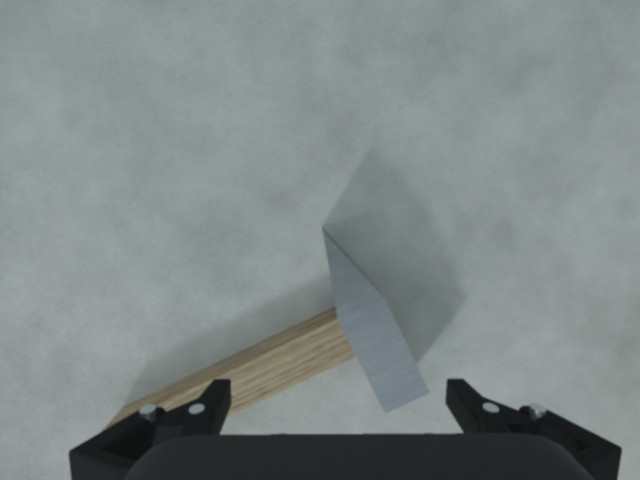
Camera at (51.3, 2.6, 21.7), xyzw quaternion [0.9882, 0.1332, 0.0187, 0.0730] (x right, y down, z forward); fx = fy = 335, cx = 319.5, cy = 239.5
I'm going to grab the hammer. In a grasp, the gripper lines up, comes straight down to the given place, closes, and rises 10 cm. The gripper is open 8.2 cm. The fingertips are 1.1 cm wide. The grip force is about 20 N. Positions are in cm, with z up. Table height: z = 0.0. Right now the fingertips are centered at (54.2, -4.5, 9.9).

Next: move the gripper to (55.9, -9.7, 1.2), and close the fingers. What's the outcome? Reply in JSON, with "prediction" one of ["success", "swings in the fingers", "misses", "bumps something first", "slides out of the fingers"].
{"prediction": "bumps something first"}

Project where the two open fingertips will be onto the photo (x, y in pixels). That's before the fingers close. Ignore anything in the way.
(270, 388) and (394, 388)
